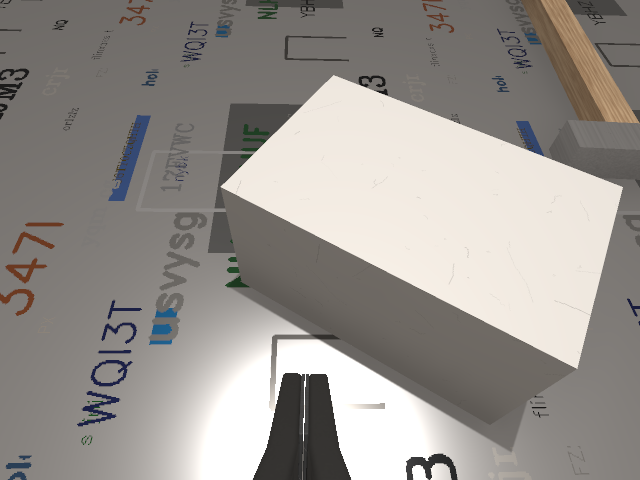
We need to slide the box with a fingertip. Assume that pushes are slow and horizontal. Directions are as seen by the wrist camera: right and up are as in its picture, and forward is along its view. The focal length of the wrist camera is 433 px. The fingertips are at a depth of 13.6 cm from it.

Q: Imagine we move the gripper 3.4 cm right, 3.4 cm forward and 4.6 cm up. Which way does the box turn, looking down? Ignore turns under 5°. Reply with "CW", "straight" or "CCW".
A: straight

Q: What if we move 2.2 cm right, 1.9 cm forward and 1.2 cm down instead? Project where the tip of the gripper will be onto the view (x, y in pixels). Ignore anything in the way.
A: (369, 414)

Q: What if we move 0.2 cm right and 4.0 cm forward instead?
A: (314, 363)
